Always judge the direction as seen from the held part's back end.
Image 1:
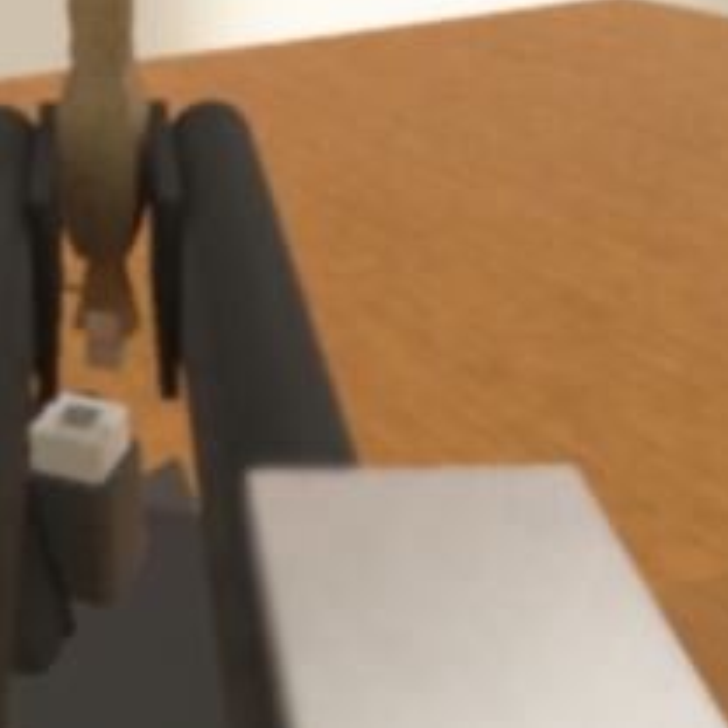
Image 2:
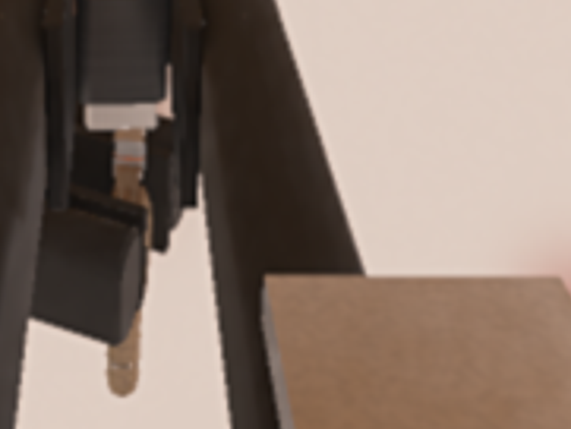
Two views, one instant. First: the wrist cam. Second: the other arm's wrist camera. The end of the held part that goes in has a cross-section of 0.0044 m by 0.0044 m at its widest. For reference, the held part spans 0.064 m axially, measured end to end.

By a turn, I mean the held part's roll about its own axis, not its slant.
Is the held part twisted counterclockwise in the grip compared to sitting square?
no

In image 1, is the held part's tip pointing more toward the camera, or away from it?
away
